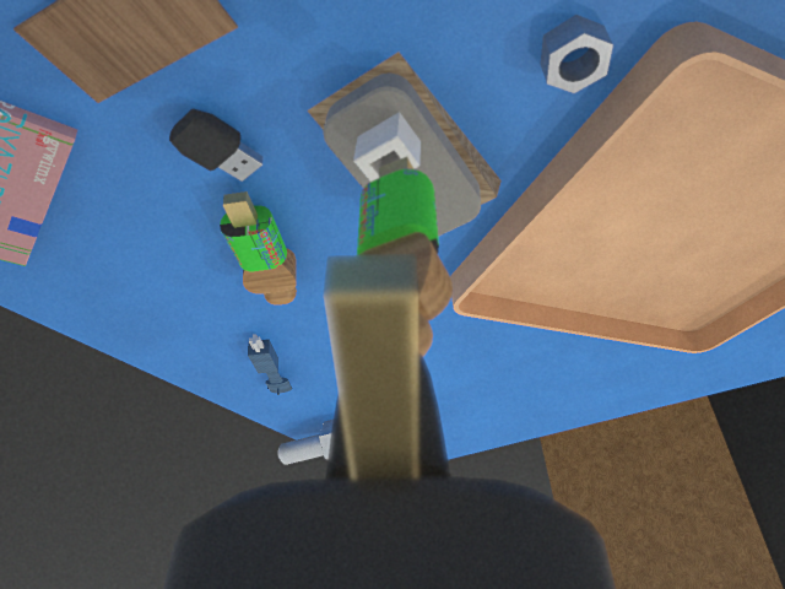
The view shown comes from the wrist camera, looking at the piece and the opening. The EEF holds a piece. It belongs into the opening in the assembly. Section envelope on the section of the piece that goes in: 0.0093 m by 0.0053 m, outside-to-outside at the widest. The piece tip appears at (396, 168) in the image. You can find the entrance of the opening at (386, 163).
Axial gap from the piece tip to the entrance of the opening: 10.8 mm
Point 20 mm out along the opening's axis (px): (382, 201)
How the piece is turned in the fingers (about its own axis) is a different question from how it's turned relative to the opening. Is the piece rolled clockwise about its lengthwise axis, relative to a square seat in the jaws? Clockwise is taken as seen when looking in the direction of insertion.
No
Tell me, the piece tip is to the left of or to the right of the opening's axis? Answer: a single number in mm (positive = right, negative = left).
3.3
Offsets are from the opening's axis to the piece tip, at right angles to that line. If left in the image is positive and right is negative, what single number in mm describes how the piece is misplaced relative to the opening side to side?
-3.3 mm
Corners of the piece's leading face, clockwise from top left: (380, 167), (406, 156), (413, 169), (387, 179)
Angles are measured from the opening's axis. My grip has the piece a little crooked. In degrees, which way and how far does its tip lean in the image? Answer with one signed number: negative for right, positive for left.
3.0°
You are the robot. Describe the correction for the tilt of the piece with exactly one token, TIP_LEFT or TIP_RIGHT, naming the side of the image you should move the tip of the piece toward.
TIP_RIGHT
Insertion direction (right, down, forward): [0.05, -0.71, 0.71]
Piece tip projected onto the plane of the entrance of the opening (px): (398, 148)
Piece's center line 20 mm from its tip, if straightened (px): (393, 209)
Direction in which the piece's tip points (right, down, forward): [0.00, -0.71, 0.71]
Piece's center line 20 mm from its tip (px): (397, 209)
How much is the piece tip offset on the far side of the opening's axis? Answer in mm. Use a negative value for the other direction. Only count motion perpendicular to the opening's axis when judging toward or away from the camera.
-5.9
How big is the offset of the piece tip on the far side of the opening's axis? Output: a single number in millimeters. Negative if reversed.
-5.9
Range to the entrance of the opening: 20.0 cm
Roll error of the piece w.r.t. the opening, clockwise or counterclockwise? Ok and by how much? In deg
8.9° clockwise
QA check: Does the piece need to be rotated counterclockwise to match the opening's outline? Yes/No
Yes
